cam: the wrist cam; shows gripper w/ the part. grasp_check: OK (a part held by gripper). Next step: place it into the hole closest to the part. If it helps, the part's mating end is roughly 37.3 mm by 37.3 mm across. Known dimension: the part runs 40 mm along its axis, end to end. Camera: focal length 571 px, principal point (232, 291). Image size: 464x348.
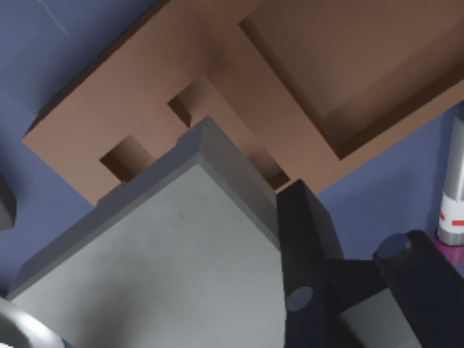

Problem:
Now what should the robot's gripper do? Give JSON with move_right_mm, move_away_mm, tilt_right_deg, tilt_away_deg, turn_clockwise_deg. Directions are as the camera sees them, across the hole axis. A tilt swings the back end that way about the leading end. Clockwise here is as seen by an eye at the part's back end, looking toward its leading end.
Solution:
{"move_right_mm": -2.7, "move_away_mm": 3.8, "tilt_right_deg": 1, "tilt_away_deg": -1, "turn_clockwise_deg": 0}
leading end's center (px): (200, 211)
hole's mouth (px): (195, 170)
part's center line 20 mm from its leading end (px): (194, 259)
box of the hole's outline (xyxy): [108, 81, 283, 242]
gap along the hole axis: 29 mm
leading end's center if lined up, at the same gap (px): (188, 222)
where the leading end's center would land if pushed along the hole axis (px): (206, 159)
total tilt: 1 deg
